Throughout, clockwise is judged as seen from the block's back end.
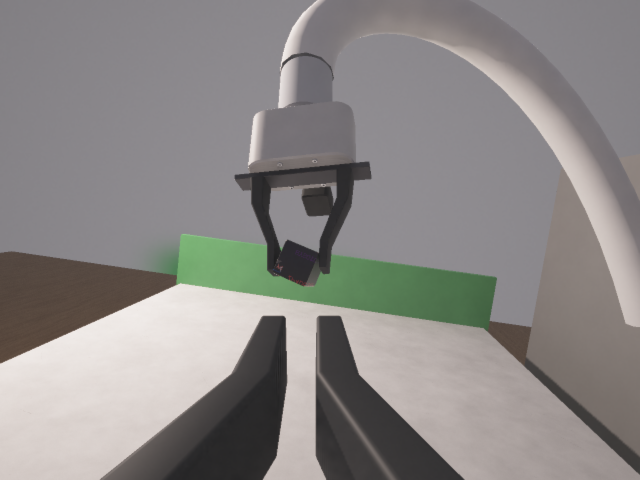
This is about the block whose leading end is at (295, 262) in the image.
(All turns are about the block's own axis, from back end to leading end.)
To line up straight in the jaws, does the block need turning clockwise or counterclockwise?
Clockwise
